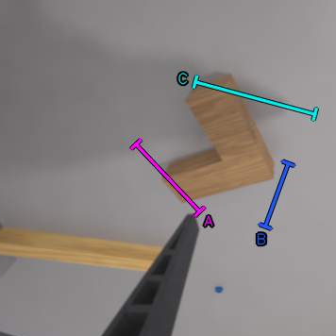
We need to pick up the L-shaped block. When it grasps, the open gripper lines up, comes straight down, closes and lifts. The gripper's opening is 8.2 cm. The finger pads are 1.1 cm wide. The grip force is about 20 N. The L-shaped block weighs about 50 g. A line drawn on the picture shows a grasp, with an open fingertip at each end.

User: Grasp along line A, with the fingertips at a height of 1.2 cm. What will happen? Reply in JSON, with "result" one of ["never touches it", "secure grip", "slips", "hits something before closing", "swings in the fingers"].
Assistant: {"result": "secure grip"}
